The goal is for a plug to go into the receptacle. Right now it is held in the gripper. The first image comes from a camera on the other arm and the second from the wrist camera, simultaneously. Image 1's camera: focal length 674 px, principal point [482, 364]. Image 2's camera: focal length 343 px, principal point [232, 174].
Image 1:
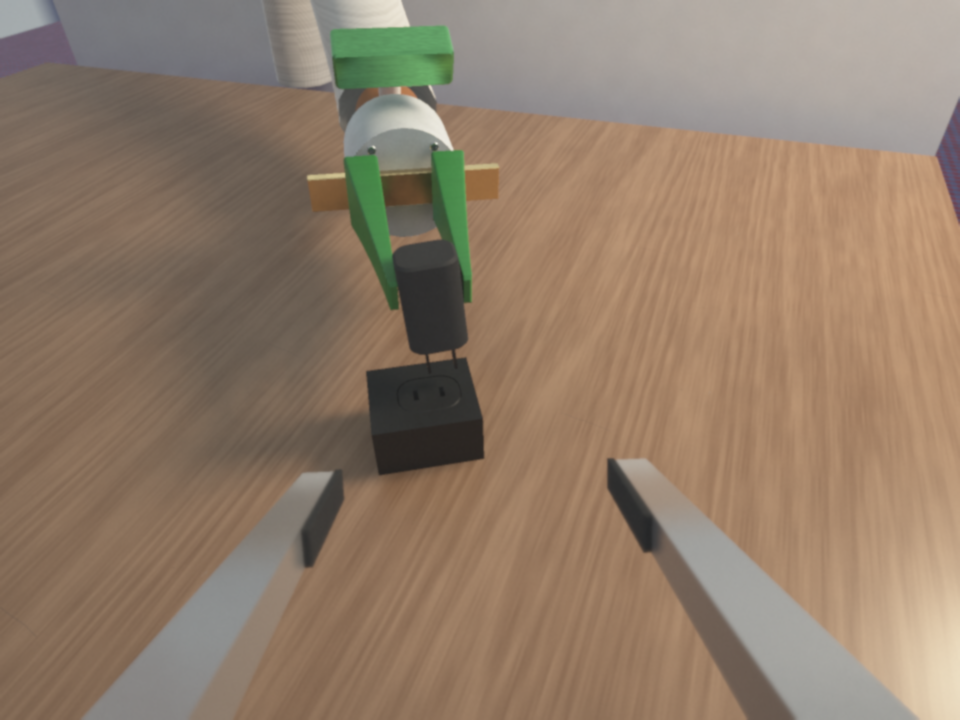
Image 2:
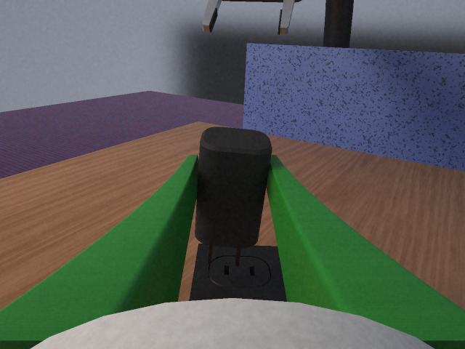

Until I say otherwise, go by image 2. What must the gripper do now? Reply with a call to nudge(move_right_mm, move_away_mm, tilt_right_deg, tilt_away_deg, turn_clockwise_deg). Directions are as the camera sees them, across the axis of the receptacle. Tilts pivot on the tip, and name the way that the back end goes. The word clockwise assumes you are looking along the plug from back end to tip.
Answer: nudge(7.9, 6.2, -3, 4, 0)
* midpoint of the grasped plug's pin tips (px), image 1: [442, 367]
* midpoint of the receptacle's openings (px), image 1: [428, 393]
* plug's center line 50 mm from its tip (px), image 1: [427, 276]
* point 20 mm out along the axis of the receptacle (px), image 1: [425, 361]
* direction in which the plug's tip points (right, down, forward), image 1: [0.09, 0.80, 0.59]
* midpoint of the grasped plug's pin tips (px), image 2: [223, 260]
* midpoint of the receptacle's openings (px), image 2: [239, 270]
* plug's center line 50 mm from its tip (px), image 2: [233, 163]
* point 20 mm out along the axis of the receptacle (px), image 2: [241, 235]
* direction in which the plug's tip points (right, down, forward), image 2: [-0.09, 0.89, 0.44]
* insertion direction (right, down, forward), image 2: [-0.04, 0.93, 0.37]
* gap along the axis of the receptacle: 0.0097 m
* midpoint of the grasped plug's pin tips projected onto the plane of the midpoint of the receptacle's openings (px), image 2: [222, 277]
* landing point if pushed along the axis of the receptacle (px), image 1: [443, 383]
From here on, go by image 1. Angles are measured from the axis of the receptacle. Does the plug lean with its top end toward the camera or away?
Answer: away
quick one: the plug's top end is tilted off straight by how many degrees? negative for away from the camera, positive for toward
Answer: -4°
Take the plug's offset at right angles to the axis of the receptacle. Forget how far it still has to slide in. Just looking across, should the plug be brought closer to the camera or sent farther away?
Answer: closer
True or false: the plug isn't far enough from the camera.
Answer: False
